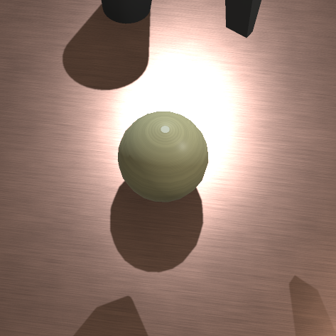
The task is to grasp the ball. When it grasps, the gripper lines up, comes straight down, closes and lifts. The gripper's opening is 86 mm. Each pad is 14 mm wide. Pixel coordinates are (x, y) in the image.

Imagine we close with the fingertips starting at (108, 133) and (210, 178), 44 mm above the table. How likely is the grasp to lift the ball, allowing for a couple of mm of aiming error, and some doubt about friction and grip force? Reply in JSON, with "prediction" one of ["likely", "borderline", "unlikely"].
{"prediction": "borderline"}
